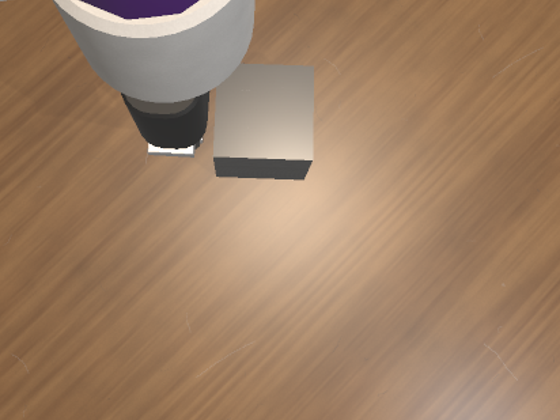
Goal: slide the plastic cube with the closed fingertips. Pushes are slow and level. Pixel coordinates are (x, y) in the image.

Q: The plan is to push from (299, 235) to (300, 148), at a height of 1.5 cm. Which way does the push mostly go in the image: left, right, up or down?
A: up

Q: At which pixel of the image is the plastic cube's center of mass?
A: (262, 124)

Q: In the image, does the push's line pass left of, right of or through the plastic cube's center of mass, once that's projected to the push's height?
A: Right of it

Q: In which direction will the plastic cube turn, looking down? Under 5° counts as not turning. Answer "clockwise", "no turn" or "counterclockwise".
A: counterclockwise
